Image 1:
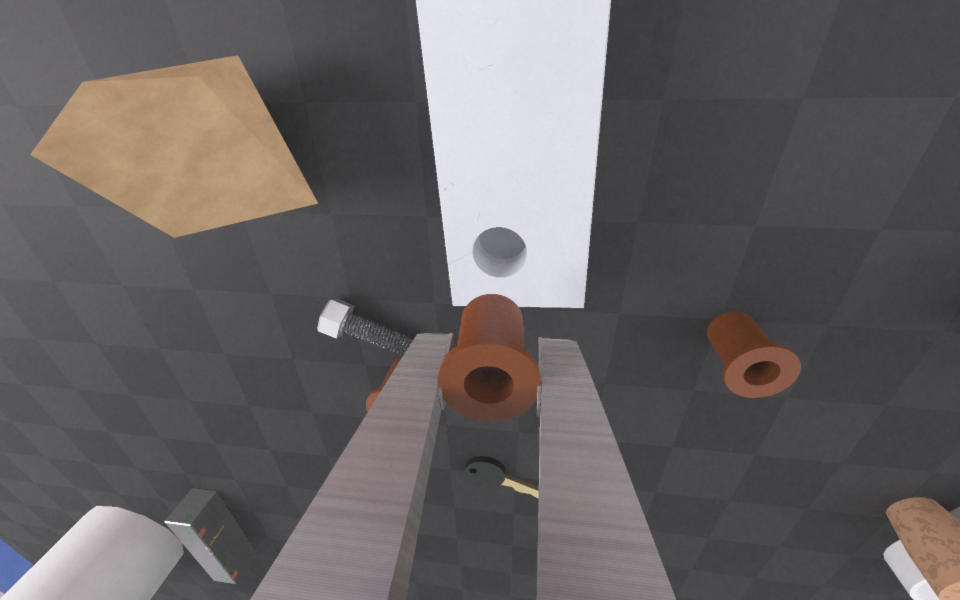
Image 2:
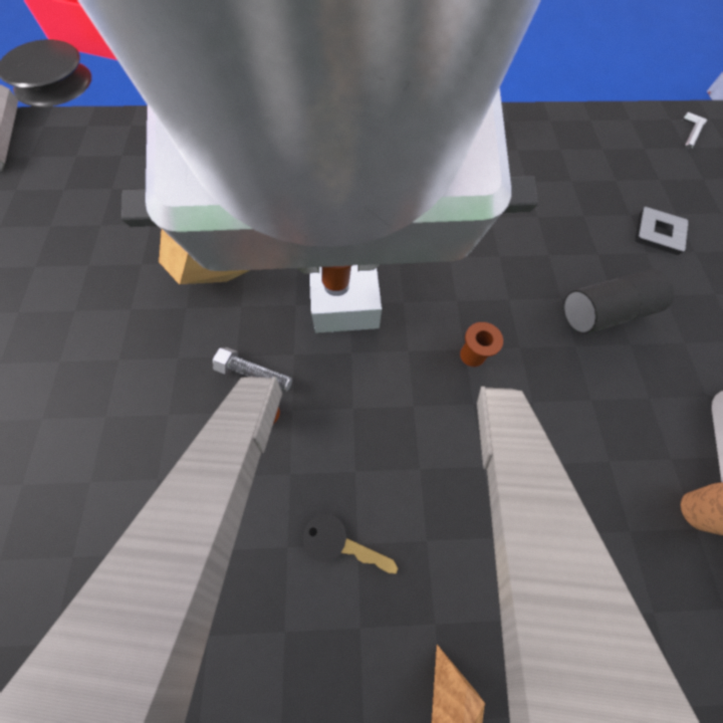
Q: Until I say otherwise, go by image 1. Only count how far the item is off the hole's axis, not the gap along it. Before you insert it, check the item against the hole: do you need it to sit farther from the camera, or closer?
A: Closer
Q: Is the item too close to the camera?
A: No.
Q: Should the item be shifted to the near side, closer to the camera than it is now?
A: Yes
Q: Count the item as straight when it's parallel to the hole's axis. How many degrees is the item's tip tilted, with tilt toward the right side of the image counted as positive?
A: -4°
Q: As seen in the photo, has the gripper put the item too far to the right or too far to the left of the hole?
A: It has put it too far to the right.
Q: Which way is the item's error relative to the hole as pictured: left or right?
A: Right
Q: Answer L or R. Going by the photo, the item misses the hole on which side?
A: R
